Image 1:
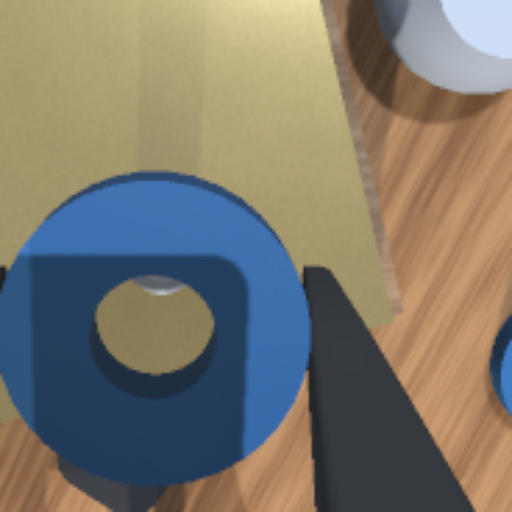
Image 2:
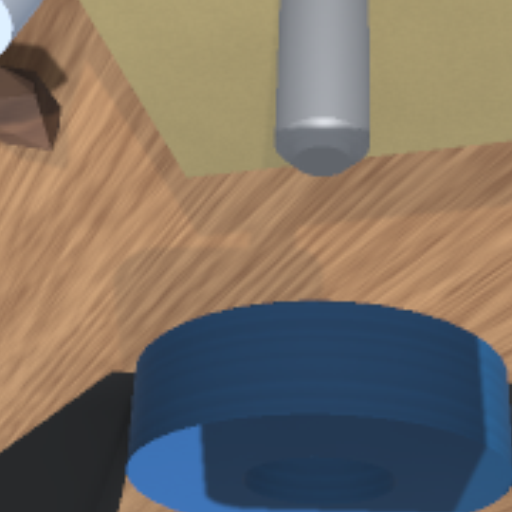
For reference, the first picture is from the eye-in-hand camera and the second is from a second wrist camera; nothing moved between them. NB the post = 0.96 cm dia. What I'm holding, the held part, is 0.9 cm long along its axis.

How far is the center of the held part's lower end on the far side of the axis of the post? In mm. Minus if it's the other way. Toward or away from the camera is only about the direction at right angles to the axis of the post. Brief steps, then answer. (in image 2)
Leading end at (320,379), post at (322,161)
Gap along the axis ≈ 24.1 mm
Pushed straight on, it lands at (323,152)
Its miss has a component of 9.1 px closer to the camera
Scale that way ≈ 5.5 px/mm
Offset = 9.1 / 5.5 = 1.7 mm
Final answer: -1.7
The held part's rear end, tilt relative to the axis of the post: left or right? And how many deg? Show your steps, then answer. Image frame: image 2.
Leading end at (320,379)
10 mm back along its center line: (319,488)
If it were straight, that would be at (319,488)
The difference has a component of 0.0 px right
At about 11.74 px/mm, that's 0.0 / 11.74 = 0.0 mm
Its rear end leans asin(0.0 / 10) = 0° that way
Final answer: 0 deg
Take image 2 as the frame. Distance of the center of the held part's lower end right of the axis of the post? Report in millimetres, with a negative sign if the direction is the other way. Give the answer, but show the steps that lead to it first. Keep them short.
Leading end at (320,379), post at (322,161)
Gap along the axis ≈ 24.1 mm
Pushed straight on, it lands at (323,152)
Its miss has a component of 1.6 px right
Scale that way ≈ 10.05 px/mm
Offset = 1.6 / 10.05 = 0.2 mm
Final answer: 0.2
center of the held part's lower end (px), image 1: (155,317)
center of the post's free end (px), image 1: (161,262)
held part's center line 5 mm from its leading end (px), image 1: (154,327)
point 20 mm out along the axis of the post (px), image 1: (157,294)
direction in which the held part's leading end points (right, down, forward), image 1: [0.00, -0.21, 0.98]
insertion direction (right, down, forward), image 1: [0.00, -0.21, 0.98]
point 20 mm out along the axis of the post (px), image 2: (319,345)
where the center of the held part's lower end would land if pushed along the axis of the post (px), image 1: (160,274)
